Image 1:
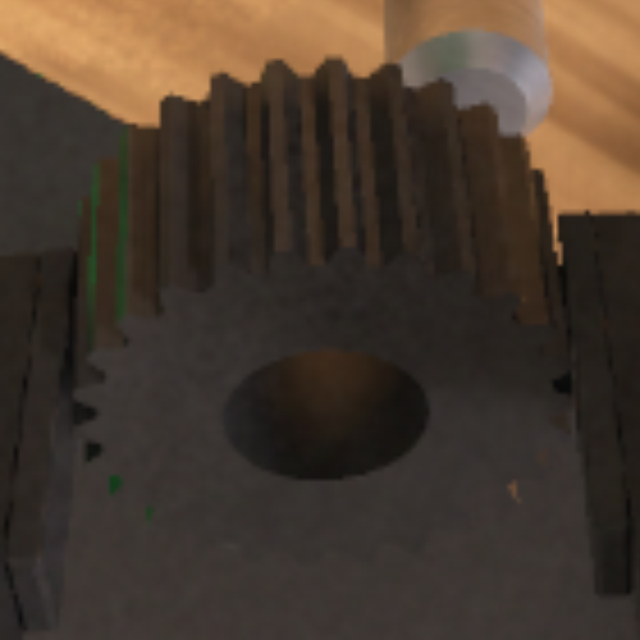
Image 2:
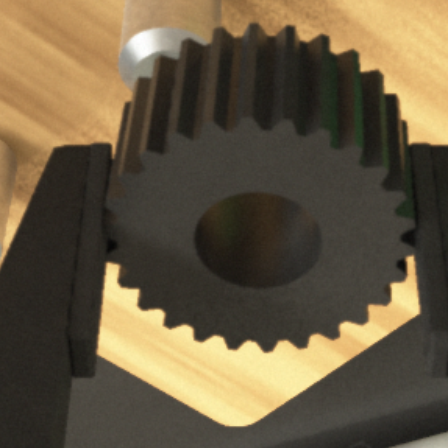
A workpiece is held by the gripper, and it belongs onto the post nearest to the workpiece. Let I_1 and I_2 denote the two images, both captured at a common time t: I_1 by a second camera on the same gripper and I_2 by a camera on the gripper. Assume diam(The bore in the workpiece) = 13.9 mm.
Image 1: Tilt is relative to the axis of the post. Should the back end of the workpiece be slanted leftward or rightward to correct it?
It should be slanted leftward.

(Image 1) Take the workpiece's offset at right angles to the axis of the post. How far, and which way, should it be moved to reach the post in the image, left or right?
11.8 mm right

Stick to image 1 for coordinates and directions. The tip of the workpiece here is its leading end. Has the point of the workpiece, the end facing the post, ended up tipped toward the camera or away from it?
Toward the camera

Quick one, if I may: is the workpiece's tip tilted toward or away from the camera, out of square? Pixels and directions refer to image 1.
Toward
